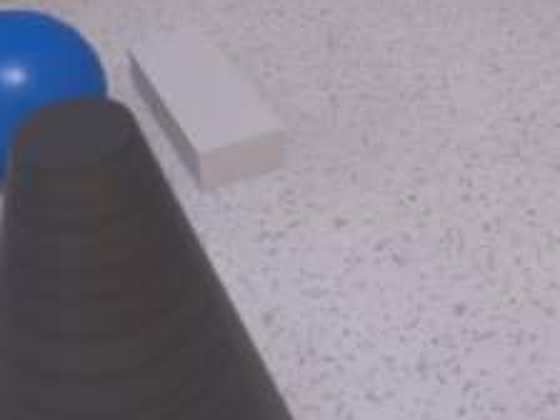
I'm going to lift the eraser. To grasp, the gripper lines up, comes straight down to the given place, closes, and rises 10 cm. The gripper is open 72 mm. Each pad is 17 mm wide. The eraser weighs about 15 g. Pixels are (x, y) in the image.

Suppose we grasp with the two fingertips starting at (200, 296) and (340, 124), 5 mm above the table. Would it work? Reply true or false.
false
